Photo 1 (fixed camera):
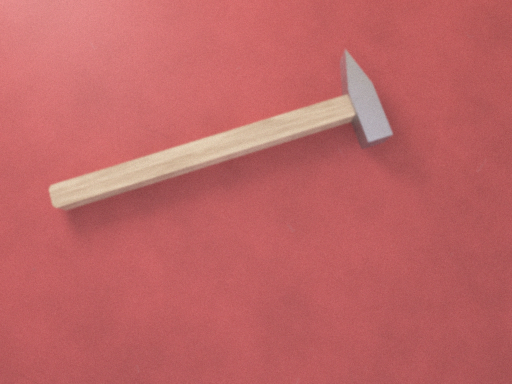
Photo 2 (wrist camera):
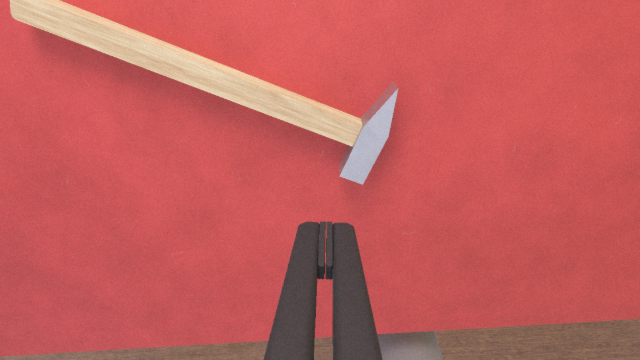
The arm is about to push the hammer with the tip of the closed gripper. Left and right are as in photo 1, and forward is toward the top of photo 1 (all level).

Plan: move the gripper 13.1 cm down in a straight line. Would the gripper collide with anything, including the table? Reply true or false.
false
